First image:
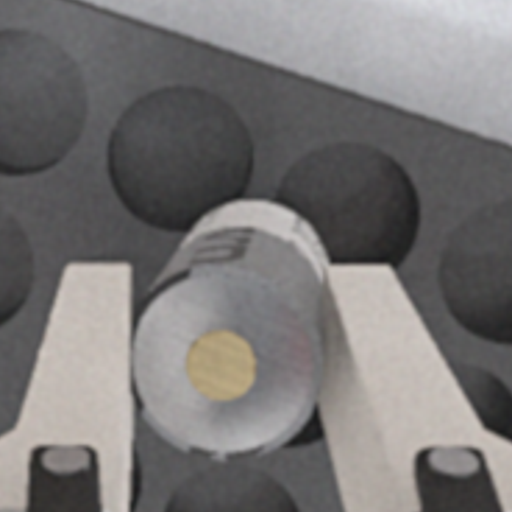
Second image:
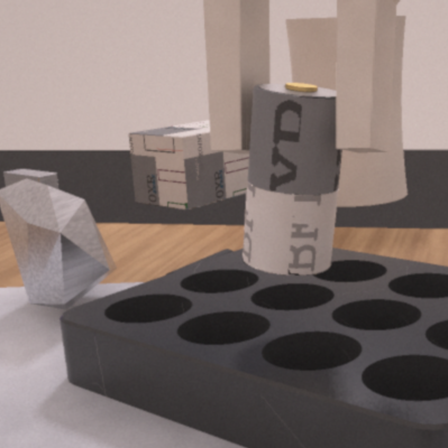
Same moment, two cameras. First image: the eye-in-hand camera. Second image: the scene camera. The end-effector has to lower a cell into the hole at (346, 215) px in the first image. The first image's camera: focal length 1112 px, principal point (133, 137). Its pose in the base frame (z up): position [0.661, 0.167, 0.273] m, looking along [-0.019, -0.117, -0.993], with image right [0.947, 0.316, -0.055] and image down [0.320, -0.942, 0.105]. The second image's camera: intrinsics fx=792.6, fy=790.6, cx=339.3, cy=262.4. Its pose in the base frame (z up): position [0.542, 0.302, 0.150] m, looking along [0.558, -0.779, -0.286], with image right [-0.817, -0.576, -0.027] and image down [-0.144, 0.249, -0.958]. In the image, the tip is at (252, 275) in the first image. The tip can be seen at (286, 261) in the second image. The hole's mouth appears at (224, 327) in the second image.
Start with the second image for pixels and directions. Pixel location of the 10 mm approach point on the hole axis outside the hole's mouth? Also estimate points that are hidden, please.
(221, 295)
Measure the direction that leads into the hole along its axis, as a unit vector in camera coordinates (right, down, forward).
[0.03, 0.96, 0.29]
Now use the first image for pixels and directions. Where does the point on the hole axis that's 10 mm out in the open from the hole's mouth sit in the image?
(353, 225)
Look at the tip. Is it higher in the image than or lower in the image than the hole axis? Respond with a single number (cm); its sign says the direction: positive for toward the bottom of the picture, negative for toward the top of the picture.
0.70
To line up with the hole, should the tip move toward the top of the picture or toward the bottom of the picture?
Up
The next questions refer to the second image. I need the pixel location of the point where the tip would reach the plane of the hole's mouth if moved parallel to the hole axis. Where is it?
(289, 323)
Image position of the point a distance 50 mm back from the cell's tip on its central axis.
(301, 89)
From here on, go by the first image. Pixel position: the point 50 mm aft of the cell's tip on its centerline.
(221, 363)
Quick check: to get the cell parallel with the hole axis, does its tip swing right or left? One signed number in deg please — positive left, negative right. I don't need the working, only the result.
7.6
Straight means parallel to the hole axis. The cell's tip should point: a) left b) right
a
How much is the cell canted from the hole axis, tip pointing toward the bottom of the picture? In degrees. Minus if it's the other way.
-0.2
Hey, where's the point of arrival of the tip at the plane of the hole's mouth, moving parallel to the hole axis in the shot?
(247, 251)
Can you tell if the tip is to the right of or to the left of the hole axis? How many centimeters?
Left, 1.85 cm
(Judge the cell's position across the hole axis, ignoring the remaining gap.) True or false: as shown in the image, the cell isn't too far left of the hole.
False
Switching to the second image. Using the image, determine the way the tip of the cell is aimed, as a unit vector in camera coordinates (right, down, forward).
[-0.10, 0.94, 0.32]
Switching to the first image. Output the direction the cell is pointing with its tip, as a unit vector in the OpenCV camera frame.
[0.19, -0.11, 0.98]
